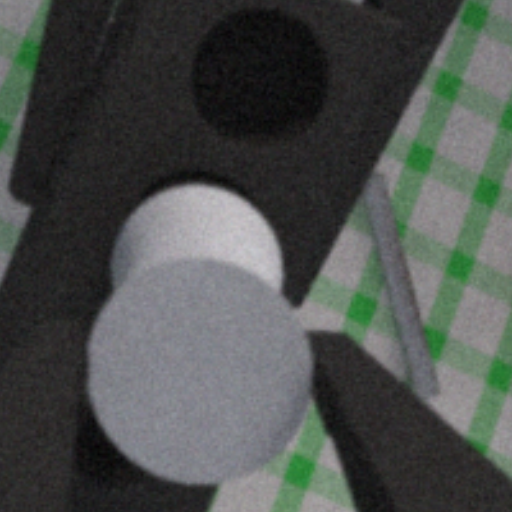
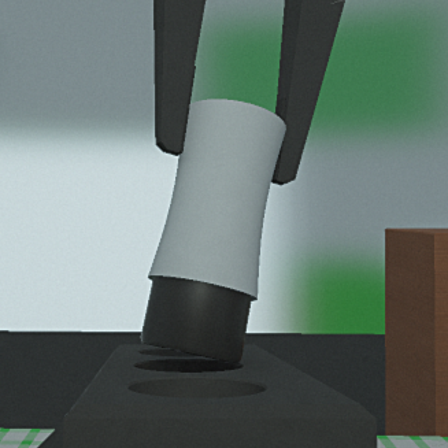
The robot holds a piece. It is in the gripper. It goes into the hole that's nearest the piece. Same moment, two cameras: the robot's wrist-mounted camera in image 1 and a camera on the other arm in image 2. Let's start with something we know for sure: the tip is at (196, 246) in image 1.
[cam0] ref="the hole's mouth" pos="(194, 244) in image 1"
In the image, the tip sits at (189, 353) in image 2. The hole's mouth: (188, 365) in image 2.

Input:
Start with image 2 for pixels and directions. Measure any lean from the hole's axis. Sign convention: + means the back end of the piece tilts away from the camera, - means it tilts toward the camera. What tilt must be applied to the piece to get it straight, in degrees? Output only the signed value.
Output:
-6.4
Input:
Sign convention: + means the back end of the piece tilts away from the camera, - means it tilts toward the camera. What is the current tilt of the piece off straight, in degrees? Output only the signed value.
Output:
+6.4
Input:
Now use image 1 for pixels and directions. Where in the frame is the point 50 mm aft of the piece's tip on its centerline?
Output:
(197, 320)
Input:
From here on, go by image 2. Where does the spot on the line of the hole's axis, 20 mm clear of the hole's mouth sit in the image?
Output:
(187, 295)
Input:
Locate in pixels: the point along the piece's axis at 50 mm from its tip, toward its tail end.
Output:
(220, 192)
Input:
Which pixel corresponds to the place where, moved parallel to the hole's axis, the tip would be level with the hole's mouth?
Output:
(189, 365)
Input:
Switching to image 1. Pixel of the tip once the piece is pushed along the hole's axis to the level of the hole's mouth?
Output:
(192, 242)
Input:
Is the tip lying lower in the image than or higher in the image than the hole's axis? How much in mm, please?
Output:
higher, 0.3 mm
